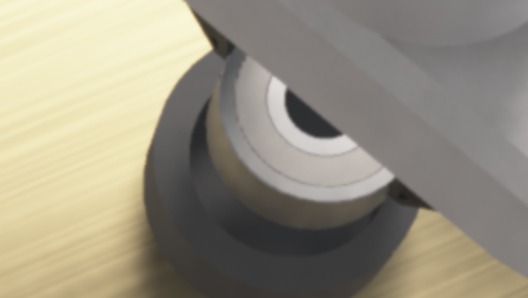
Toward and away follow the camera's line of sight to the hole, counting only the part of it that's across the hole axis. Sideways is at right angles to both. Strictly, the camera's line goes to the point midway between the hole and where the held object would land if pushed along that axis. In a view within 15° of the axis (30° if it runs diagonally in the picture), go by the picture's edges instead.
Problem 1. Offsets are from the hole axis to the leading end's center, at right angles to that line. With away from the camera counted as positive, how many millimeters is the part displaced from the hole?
3 mm
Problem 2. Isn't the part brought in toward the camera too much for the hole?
No
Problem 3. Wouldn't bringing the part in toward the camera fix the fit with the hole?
Yes
